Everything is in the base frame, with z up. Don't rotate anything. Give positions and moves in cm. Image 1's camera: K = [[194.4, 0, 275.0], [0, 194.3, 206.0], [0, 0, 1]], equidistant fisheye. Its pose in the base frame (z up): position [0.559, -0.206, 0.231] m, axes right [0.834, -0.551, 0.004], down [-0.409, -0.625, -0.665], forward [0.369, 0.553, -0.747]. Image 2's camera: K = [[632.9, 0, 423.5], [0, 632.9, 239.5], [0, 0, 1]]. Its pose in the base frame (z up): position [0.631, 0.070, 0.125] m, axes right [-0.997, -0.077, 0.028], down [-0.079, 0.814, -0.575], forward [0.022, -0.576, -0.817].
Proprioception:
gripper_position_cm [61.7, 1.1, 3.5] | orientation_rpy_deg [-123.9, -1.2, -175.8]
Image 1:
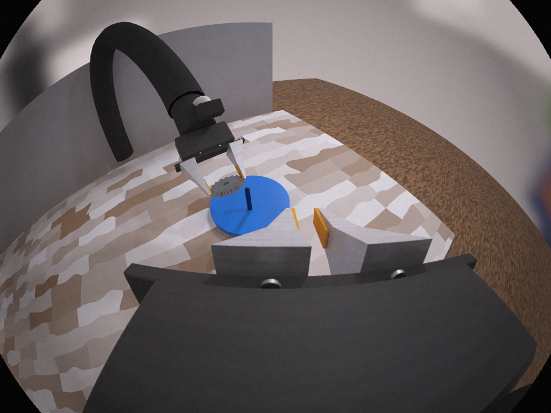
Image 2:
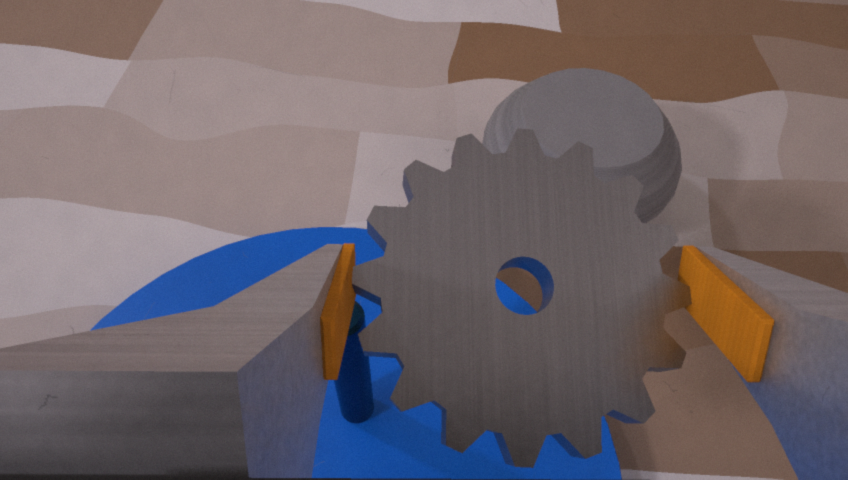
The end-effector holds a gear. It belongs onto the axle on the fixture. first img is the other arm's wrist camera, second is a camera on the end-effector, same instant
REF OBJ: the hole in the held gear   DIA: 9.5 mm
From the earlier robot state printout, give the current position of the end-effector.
[61.7, 1.1, 3.5]
